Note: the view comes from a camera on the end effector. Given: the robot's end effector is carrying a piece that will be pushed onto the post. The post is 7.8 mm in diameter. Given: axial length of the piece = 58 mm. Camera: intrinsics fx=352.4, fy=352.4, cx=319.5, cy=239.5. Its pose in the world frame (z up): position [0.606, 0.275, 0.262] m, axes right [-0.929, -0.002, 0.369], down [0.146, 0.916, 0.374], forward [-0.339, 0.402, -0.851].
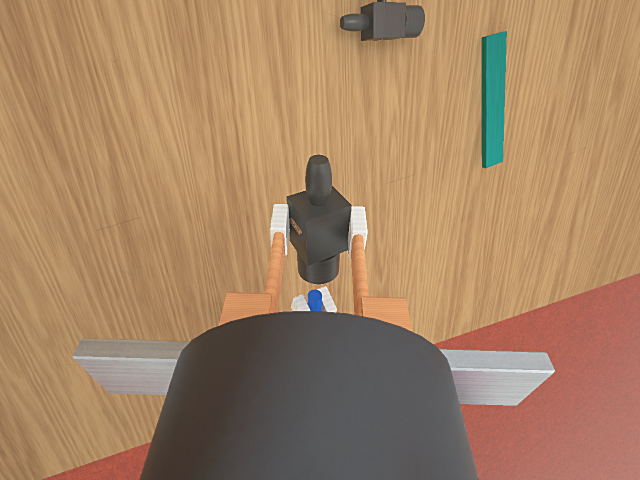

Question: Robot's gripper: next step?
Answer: Tilt the piece's tail end 2° towards the camera, pivoting on its leading end. Move the piece 1 mm left and 2 mm away from the camera. Then slide it straight on.

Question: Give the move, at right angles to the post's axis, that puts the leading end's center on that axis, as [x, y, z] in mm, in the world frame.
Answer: [0.6, -0.7, -2.1]

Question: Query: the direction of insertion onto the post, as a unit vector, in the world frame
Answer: [-0.11, 0.93, -0.35]

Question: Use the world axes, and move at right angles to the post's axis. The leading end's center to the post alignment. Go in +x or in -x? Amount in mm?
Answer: +x, 1 mm

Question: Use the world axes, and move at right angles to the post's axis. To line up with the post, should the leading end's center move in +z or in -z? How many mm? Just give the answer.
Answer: -z, 2 mm

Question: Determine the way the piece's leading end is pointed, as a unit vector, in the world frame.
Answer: [-0.12, 0.94, -0.31]
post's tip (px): [314, 295]
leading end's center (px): [318, 268]
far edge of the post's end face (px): [315, 289]
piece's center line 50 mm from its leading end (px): [318, 178]
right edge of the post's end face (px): [322, 295]
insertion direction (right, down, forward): [-0.03, 0.70, 0.71]
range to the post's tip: 18.7 cm
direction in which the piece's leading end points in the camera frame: [0.00, 0.73, 0.68]
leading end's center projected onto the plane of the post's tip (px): [317, 298]
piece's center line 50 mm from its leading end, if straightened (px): [321, 182]
